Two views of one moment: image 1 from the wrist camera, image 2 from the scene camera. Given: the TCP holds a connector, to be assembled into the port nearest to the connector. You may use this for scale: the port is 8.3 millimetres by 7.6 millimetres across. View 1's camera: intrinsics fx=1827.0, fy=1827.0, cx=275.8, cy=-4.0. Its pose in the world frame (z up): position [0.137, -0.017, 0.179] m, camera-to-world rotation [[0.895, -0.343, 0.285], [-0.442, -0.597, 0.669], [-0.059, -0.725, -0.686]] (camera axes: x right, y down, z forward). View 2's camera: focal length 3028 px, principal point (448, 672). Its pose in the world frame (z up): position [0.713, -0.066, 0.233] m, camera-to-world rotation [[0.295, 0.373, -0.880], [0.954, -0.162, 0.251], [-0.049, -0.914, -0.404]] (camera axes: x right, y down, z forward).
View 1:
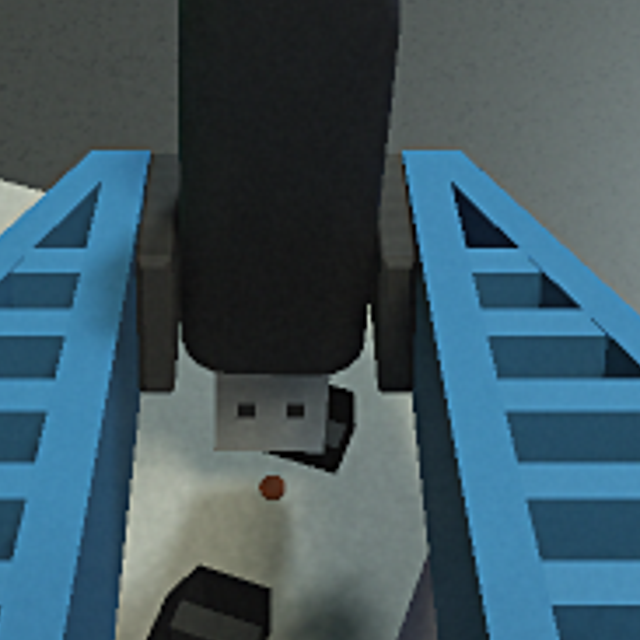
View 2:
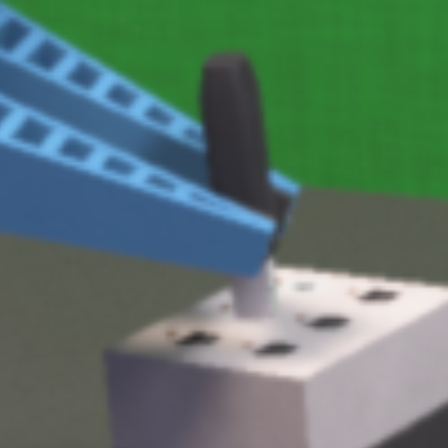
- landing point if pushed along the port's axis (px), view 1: (274, 459)
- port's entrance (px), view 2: (276, 350)
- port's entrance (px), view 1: (303, 419)
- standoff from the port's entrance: 6.8 mm
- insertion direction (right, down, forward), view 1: [0.06, 0.73, 0.69]
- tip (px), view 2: (258, 312)
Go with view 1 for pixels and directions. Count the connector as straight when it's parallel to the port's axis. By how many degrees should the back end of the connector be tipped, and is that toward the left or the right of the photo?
5°, toward the left.
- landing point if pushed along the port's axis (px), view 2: (260, 346)
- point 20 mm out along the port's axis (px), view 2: (268, 249)
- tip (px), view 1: (268, 410)
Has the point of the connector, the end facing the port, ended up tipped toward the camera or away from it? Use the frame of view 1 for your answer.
Away from it
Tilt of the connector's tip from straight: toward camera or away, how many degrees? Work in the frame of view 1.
Away, 2°
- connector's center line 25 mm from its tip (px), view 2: (241, 188)
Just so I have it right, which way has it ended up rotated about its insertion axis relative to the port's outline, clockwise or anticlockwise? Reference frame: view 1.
Anticlockwise
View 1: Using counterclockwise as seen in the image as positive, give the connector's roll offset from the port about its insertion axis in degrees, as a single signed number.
21
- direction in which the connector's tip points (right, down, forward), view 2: [0.09, 0.87, 0.48]
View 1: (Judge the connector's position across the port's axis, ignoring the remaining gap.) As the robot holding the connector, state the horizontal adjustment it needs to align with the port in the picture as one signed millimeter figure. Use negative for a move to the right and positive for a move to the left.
-2.6 mm
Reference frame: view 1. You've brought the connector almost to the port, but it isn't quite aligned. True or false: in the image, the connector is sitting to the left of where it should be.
True
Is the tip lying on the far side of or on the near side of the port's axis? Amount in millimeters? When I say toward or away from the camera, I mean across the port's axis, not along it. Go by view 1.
3.4 mm to the near side
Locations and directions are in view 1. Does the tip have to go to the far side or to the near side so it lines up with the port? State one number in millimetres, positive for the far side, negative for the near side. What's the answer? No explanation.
3.4
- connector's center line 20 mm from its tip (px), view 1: (276, 247)
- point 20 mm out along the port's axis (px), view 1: (289, 260)
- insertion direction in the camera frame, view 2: [0.05, 0.91, 0.40]
